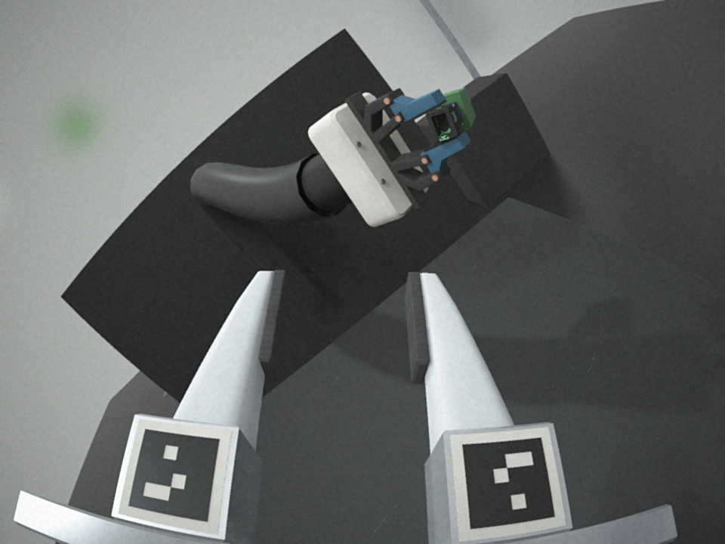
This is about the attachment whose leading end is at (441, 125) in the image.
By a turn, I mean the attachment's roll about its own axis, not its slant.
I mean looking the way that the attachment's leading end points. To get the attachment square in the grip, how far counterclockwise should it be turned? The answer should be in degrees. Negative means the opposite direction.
-11
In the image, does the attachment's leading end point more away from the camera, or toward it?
toward
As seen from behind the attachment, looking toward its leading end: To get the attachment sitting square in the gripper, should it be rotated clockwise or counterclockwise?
clockwise
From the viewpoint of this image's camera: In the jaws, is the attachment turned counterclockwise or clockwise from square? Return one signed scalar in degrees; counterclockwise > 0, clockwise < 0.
-11
